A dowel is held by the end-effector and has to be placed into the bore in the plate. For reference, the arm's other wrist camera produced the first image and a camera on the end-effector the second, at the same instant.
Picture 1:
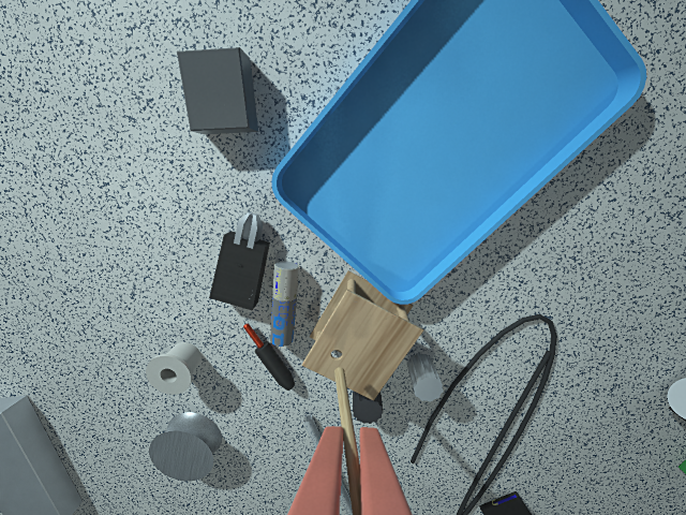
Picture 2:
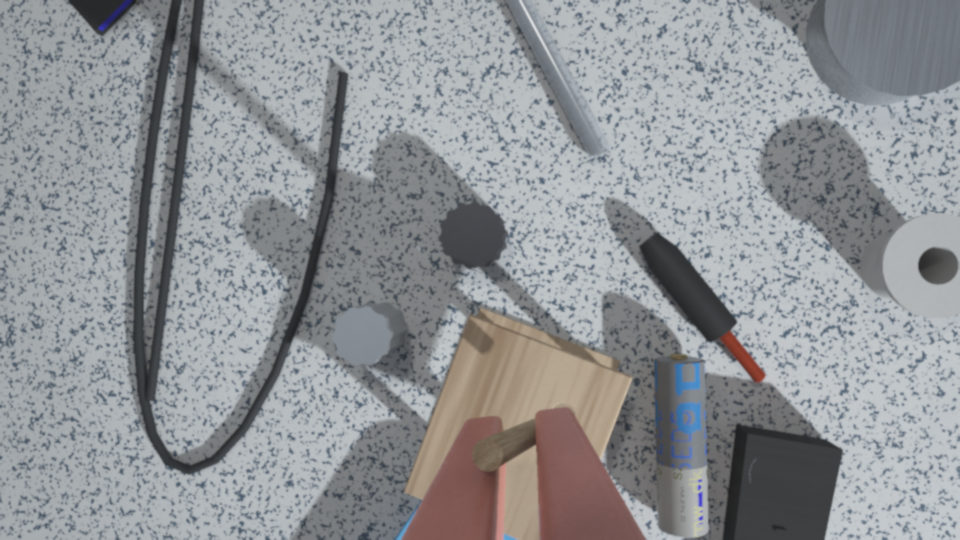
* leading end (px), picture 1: (339, 370)
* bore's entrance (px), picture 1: (336, 354)
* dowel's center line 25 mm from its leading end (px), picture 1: (346, 416)
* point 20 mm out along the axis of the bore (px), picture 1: (334, 380)
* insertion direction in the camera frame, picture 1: [0.04, -0.28, 0.96]
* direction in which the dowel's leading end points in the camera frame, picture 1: [-0.12, -0.43, 0.89]
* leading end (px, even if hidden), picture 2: (555, 421)
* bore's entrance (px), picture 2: (562, 414)
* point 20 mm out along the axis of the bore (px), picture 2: (565, 434)
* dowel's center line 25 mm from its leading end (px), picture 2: (535, 431)
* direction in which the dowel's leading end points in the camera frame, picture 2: [0.28, 0.13, 0.95]
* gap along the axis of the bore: 12 mm
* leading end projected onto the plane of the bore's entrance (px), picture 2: (554, 410)
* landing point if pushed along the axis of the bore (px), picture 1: (340, 357)
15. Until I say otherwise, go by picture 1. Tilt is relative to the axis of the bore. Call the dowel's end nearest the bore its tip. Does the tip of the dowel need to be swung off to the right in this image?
Yes.
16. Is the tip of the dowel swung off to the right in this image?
No.
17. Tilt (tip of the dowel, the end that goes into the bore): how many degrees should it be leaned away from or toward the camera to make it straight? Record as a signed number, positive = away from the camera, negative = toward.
9°
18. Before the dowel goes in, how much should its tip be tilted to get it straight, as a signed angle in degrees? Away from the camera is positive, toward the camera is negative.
+9°
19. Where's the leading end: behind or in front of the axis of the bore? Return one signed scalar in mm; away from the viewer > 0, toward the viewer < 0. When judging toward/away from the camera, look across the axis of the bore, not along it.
+1
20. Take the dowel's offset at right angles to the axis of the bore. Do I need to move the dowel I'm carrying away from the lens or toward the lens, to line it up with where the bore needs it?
I need to move it toward the lens.
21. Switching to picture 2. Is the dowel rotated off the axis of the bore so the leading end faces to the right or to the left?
right
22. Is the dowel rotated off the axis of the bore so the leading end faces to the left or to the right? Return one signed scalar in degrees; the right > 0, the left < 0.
+11
